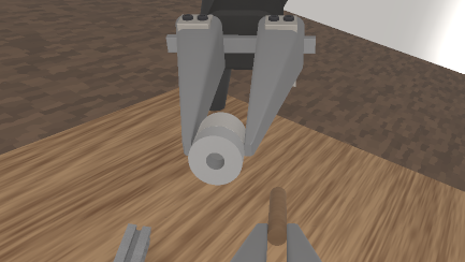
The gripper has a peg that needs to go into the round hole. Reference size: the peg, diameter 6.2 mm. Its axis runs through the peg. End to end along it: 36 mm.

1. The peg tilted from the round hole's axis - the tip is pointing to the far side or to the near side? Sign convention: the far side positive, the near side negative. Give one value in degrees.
8

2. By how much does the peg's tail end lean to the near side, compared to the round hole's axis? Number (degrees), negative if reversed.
8

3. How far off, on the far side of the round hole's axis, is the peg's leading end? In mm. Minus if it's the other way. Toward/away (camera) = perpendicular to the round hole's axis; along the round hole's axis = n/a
8.3

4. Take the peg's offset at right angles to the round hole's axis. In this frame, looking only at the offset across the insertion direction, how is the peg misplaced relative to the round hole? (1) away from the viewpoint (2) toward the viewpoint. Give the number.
1
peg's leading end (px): x=278, y=194
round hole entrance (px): x=215, y=161
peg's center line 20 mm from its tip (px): x=277, y=216
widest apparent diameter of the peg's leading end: 16 px
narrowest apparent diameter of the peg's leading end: 15 px
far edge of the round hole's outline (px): x=214, y=169
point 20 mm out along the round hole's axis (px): x=207, y=187
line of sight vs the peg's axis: 22°
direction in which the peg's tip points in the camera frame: [0.00, -0.44, 0.90]
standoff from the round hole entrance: 2.6 mm
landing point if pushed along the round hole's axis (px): x=278, y=191
